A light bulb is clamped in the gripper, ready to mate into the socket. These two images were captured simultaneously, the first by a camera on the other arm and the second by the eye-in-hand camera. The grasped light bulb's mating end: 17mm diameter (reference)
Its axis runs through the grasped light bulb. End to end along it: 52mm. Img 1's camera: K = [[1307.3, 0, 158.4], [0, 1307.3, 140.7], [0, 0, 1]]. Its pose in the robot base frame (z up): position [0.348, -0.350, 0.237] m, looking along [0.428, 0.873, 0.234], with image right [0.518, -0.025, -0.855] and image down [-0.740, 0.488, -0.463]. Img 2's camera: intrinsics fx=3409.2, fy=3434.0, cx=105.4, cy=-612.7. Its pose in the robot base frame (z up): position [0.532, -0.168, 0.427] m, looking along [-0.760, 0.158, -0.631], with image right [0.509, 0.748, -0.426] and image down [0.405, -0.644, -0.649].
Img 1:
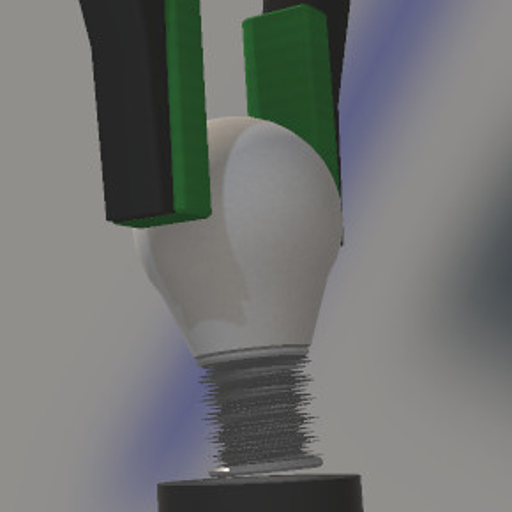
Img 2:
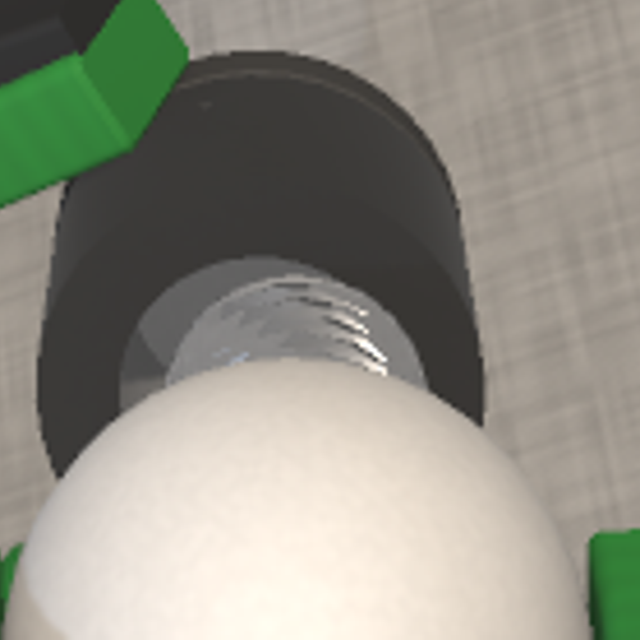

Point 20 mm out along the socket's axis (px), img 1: (249, 335)
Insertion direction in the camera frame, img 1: [0.05, 0.97, -0.22]
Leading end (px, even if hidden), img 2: (297, 397)
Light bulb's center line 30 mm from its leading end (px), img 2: (296, 613)
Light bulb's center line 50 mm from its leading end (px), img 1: (226, 132)
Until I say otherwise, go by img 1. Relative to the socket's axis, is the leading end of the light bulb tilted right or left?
Right
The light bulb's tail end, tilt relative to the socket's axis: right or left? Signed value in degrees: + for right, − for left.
-3.3
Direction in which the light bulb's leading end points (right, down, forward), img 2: [0.06, -0.10, 0.99]
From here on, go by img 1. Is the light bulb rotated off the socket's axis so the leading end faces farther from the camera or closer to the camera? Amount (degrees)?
Closer, 1.0 degrees
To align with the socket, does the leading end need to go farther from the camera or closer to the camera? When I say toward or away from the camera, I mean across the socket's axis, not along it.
Closer
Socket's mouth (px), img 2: (260, 392)
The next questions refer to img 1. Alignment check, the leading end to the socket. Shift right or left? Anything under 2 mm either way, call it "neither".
neither
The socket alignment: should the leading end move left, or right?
Left
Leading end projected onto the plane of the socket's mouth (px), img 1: (266, 478)
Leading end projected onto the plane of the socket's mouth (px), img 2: (296, 391)
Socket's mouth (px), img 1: (258, 479)
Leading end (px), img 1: (266, 472)
